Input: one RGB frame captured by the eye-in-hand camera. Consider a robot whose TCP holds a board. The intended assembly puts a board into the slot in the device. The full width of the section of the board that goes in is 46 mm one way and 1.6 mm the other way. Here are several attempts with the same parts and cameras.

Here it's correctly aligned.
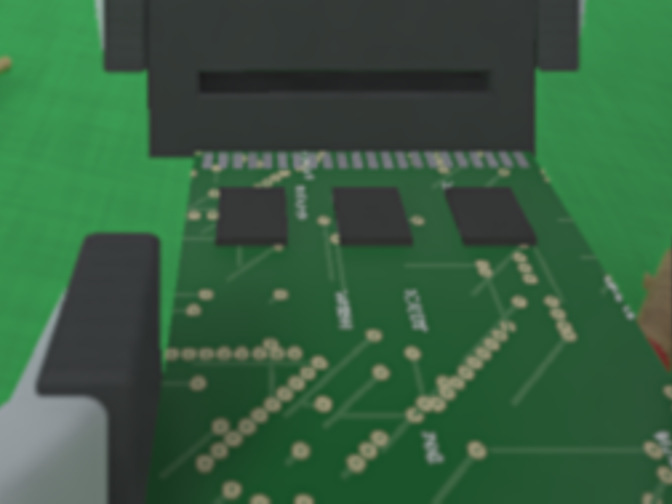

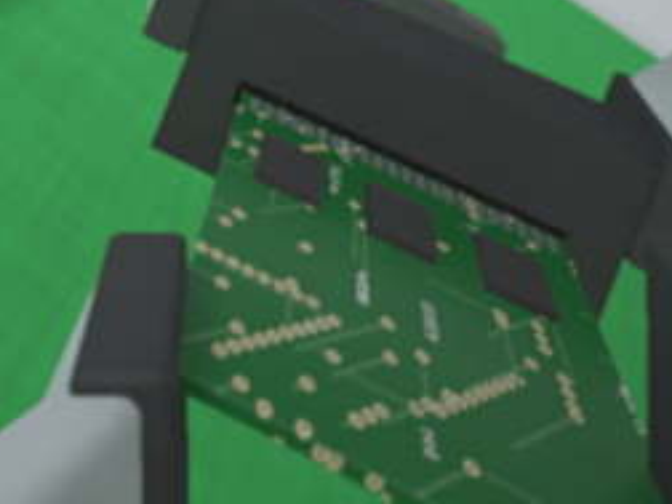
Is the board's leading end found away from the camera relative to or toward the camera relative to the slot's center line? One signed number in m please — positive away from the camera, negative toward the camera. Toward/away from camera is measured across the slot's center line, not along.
-0.0005

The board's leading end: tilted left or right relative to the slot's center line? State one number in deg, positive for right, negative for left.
-0.5

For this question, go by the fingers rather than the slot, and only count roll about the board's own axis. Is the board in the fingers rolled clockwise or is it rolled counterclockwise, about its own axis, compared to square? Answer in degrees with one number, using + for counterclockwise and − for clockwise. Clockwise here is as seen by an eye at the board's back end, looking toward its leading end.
-22.2

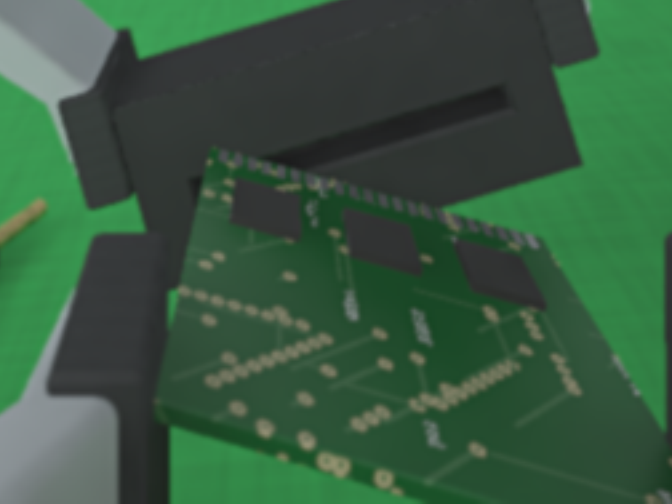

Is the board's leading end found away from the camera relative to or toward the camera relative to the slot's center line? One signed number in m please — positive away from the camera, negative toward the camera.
0.0036

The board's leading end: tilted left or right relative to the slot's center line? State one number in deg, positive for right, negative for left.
0.0

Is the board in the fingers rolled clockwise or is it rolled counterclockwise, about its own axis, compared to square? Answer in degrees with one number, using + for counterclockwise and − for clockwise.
-13.9

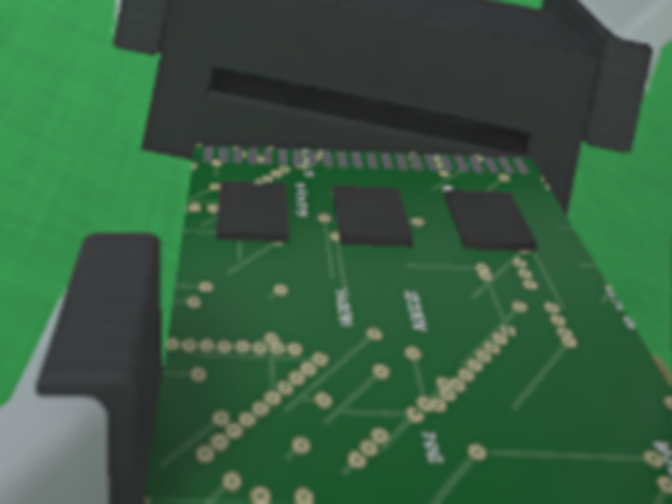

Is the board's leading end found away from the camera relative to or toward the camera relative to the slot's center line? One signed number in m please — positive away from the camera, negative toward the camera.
0.0009

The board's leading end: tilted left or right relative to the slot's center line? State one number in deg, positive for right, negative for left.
0.0

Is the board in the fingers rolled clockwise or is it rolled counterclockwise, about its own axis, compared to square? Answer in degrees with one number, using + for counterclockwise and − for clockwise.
-2.3

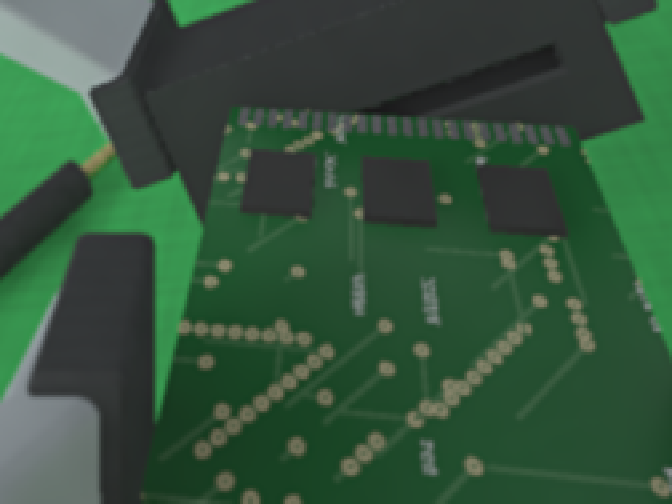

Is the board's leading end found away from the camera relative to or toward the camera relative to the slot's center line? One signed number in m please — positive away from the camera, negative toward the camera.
-0.0003

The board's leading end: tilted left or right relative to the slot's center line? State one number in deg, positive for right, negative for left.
1.1

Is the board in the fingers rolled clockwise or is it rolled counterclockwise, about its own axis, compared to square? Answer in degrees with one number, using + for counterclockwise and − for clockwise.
0.5

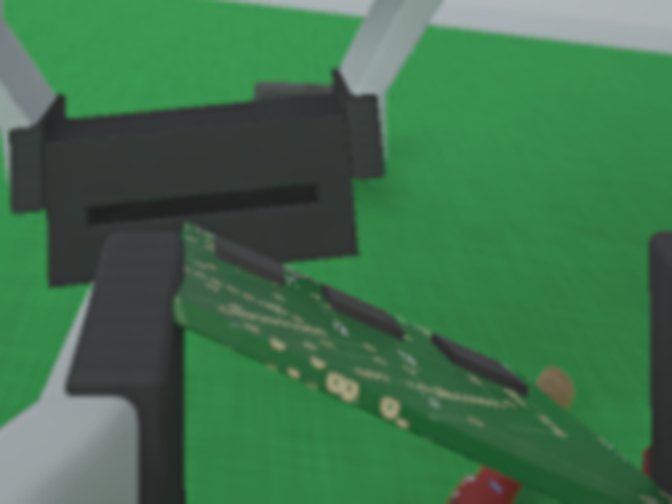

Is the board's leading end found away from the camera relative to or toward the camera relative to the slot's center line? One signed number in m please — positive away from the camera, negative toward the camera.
-0.0094

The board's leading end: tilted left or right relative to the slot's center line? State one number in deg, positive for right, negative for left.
-3.0

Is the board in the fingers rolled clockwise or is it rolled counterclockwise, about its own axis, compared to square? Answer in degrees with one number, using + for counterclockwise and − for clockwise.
-20.9

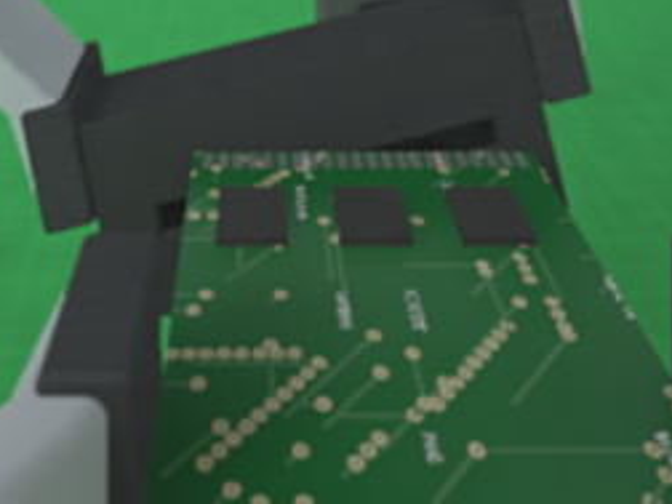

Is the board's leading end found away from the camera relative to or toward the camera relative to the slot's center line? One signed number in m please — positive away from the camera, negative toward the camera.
-0.0017

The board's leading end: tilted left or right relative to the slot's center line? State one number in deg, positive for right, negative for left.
3.3

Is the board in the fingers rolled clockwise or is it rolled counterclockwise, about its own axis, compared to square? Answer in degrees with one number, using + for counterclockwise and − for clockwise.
0.0

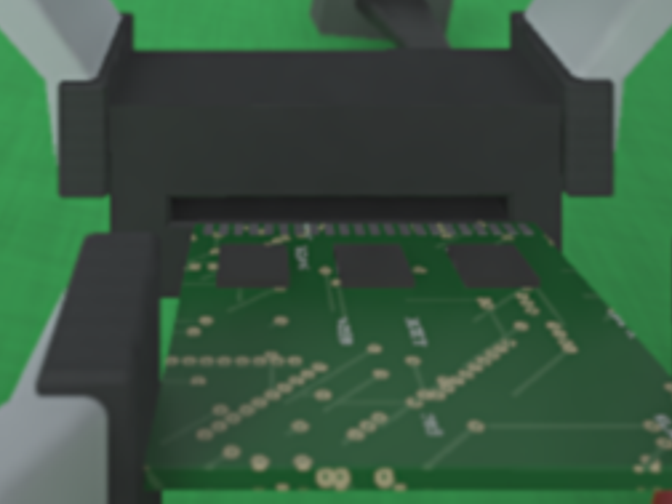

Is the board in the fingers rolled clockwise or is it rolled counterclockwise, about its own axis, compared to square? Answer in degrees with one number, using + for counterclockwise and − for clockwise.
0.0
